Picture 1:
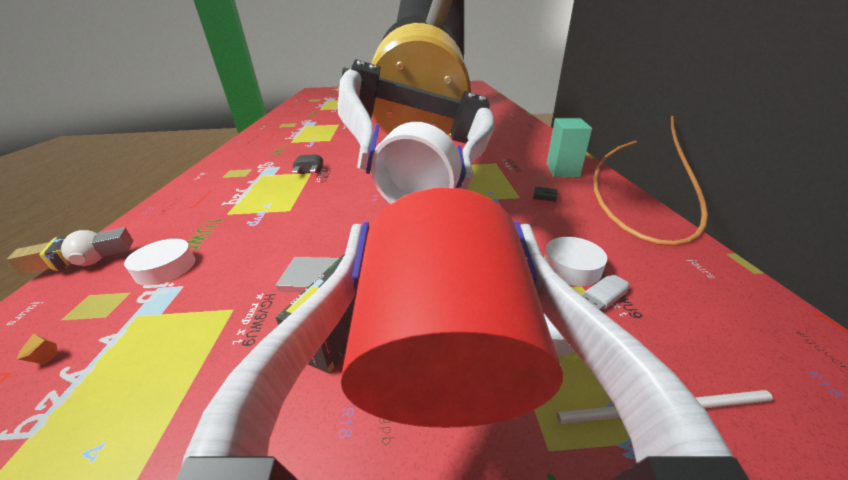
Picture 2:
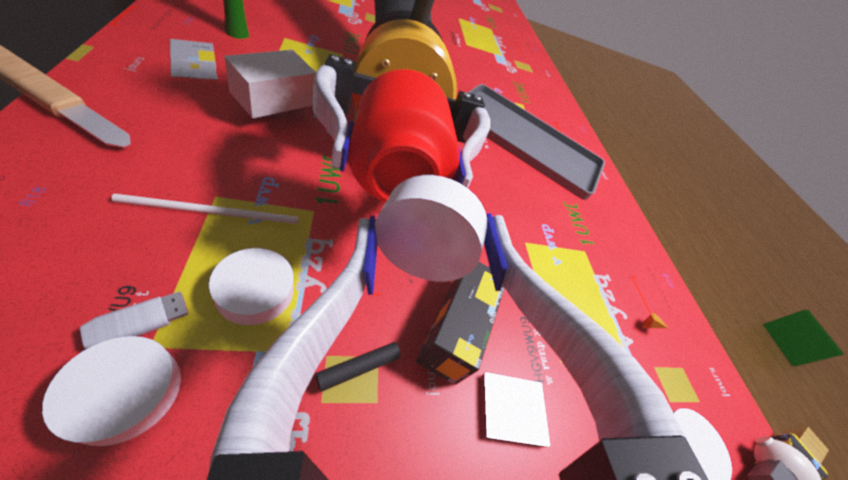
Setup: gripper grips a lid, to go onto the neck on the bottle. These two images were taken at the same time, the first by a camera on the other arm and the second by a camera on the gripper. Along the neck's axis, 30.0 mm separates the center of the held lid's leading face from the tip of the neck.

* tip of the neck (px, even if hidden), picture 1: [440, 222]
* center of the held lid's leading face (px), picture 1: [411, 177]
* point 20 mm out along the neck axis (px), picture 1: [438, 195]
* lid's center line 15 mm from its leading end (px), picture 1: [420, 163]
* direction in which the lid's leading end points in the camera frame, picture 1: [-0.30, 0.60, -0.74]
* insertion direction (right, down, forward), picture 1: [0.00, 0.68, -0.74]
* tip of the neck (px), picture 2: [403, 179]
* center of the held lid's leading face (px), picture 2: [435, 219]
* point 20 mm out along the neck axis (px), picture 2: [403, 204]
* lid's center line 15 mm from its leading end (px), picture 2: [426, 243]
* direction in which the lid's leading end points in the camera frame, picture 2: [0.27, -0.65, 0.71]
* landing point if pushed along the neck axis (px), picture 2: [431, 179]
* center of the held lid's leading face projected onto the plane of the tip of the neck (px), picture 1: [409, 216]
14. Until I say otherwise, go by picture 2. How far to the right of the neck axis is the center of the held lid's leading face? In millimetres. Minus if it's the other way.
13
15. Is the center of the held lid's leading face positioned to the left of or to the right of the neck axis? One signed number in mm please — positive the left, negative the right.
-13
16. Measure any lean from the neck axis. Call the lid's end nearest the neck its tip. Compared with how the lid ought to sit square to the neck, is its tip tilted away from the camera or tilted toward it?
Away from the camera
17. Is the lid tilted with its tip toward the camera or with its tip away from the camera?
It's tilted 1.7° with its tip away from the camera.
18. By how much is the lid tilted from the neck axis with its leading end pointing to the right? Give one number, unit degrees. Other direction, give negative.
17.6
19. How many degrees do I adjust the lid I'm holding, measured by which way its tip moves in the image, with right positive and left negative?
-17.6°
